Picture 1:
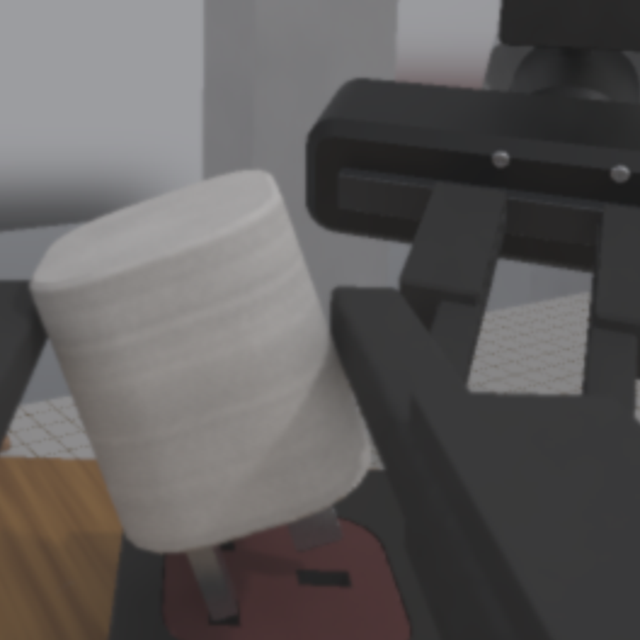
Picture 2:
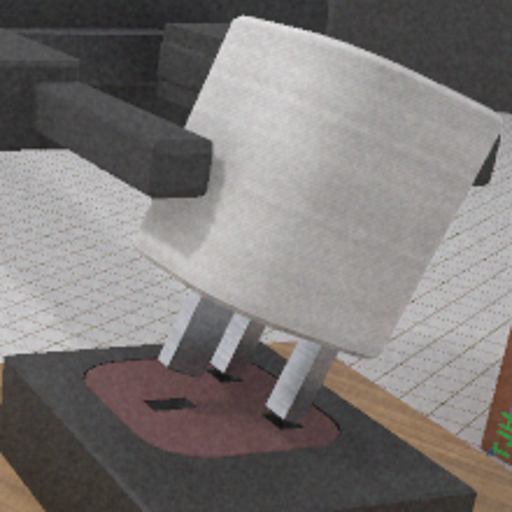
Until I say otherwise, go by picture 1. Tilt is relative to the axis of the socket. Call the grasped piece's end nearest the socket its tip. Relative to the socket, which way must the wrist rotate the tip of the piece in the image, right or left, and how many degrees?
Left, 20 degrees

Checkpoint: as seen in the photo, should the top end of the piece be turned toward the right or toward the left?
right

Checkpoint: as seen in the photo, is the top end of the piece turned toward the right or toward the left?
left
